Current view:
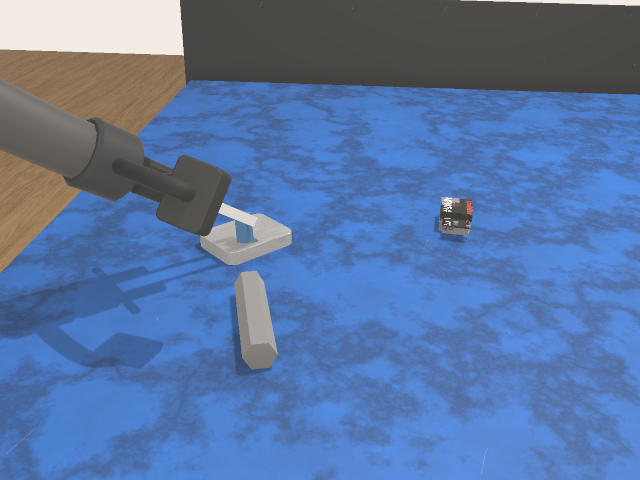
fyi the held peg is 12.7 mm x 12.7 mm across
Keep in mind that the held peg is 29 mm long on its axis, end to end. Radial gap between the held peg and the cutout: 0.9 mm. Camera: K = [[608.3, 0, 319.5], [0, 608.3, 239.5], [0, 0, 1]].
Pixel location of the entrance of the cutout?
[248, 240]
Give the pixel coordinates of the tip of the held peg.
[245, 240]
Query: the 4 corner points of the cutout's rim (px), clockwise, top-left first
[239, 239], [250, 235], [258, 240], [247, 244]
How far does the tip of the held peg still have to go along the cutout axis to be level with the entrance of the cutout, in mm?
1.4 mm
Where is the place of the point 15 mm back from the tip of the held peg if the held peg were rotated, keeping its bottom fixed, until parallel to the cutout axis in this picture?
[244, 227]
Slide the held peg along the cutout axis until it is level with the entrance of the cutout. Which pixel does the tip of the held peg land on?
[245, 241]
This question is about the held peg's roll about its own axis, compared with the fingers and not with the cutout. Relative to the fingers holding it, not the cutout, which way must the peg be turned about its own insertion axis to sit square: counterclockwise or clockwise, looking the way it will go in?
Clockwise
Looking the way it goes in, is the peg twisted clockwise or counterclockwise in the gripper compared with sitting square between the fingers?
It's twisted counterclockwise in the gripper.
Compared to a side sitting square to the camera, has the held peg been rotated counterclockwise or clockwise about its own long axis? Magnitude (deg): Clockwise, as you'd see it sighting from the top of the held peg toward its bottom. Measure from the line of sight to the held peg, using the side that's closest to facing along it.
Unclear from this view: probably between 49° clockwise and 11° clockwise. A closer look or another angle would help.
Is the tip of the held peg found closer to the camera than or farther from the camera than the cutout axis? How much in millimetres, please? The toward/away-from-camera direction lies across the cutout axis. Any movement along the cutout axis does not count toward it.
Unclear from this view: probably between 10.0 mm closer and 0.0 mm. I'd look again from closer, or from another side.
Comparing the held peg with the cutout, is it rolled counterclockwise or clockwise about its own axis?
counterclockwise
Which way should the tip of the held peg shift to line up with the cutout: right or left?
right
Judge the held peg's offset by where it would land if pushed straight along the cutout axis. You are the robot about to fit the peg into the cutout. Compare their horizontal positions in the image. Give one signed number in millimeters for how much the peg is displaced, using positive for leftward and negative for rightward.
+3.7 mm
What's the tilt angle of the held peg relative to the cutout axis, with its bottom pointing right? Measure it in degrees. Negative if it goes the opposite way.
+3
